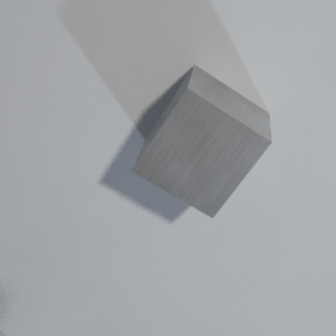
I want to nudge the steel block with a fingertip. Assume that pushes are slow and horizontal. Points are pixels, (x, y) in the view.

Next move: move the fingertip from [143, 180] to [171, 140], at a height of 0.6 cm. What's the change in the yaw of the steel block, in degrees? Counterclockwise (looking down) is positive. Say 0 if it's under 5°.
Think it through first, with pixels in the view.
In the view, it goes mostly up.
The center of mass is at [203, 141]. Projected to the push's height, it's at [205, 130].
The push's line passes left of the center of mass.
Pushing up, left of the center of mass, turns it clockwise.
Answer: -11
